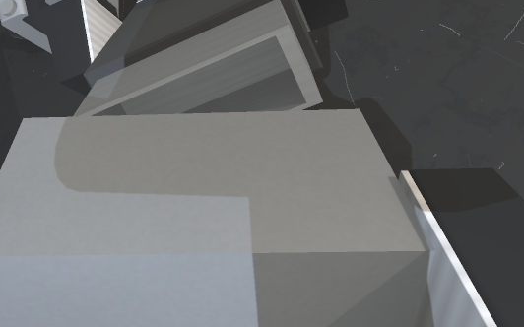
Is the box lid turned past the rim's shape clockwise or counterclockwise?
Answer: clockwise
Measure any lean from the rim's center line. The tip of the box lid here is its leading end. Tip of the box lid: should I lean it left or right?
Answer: Right.
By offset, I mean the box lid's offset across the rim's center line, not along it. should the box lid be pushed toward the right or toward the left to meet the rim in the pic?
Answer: toward the left
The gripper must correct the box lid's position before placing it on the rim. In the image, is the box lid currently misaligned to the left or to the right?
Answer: To the right
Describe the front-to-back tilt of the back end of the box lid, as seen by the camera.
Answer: Leaning away from the camera
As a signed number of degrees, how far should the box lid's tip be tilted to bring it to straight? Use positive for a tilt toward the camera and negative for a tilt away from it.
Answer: -8.3°
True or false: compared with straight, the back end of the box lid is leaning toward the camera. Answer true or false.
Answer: false
